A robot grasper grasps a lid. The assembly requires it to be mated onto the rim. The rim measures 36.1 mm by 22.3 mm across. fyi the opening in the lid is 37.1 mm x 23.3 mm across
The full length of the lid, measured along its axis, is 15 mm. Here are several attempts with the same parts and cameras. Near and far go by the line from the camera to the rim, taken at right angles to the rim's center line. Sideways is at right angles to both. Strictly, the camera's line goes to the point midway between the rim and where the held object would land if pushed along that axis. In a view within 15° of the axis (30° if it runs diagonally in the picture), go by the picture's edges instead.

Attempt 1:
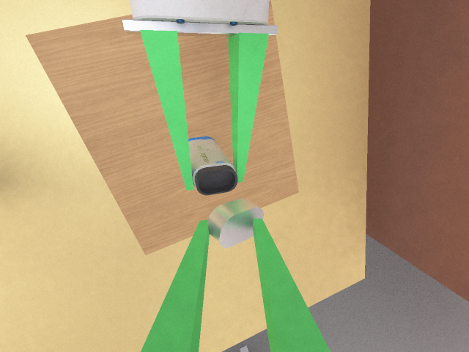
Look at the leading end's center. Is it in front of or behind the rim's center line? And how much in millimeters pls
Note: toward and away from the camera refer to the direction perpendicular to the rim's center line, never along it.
9.5 mm behind

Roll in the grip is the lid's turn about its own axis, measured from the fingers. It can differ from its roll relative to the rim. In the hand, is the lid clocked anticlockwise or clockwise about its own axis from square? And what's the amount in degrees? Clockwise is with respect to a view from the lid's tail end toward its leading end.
9° clockwise

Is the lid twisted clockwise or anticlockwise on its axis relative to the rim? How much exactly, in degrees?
8° clockwise

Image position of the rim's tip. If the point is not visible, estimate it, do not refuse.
[217, 182]

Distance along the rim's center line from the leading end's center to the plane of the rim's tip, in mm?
35.5 mm

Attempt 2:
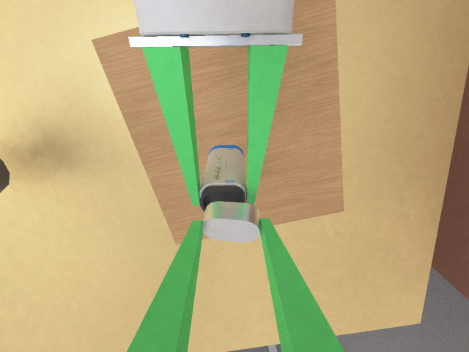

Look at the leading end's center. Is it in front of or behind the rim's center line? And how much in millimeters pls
2.4 mm in front

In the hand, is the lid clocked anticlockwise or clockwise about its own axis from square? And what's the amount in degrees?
1° anticlockwise

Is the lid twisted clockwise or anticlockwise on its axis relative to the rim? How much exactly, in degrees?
0°

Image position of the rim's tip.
[222, 203]

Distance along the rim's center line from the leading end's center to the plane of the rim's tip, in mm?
15.2 mm
